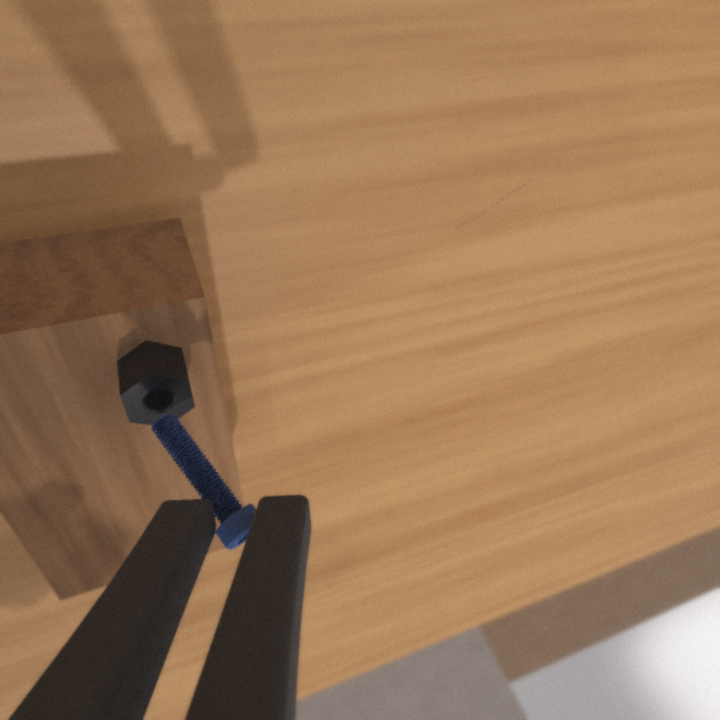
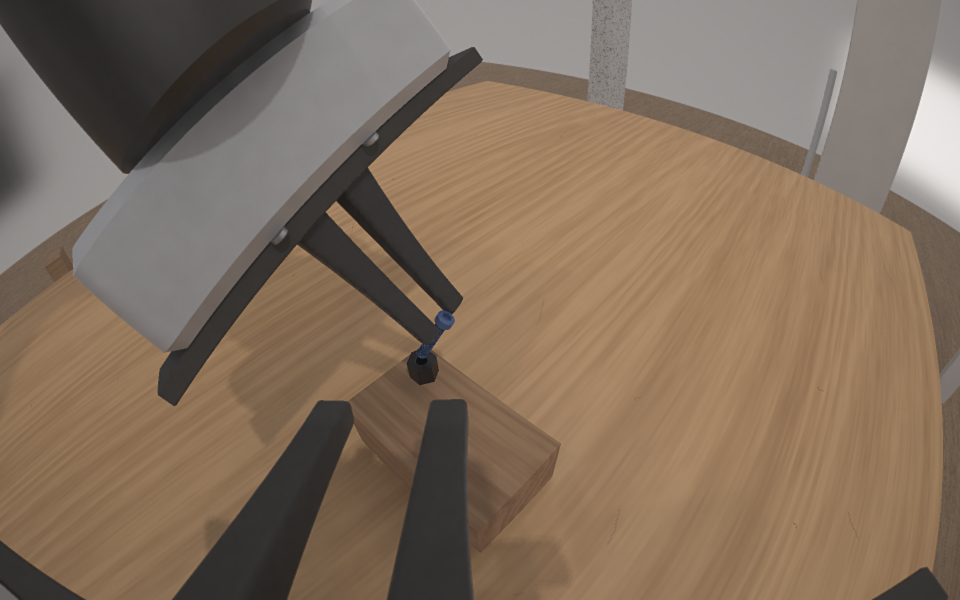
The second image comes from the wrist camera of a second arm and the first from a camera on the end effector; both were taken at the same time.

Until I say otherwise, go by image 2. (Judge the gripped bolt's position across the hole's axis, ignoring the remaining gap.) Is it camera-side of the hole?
Yes.

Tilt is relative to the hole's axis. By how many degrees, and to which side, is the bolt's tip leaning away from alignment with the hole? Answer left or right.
30.2 degrees, left
